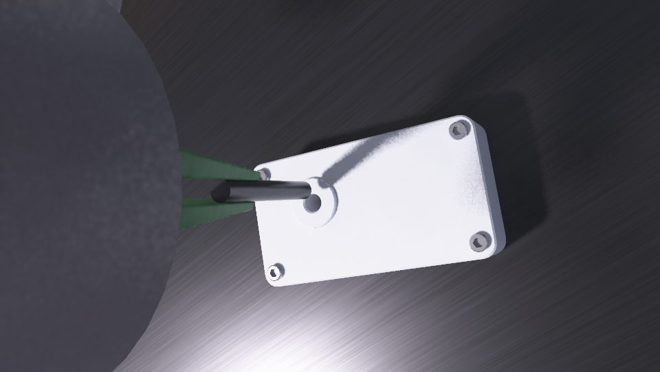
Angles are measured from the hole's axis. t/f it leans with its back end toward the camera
true
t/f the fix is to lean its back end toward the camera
false
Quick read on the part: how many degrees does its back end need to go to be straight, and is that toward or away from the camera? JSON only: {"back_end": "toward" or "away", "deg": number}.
{"back_end": "away", "deg": 4}
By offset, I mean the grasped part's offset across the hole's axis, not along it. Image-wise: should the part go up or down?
Down
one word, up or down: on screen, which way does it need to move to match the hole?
down
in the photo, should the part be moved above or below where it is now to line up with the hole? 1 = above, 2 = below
2
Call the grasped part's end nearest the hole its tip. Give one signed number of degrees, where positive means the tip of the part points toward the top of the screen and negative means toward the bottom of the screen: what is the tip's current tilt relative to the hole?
2
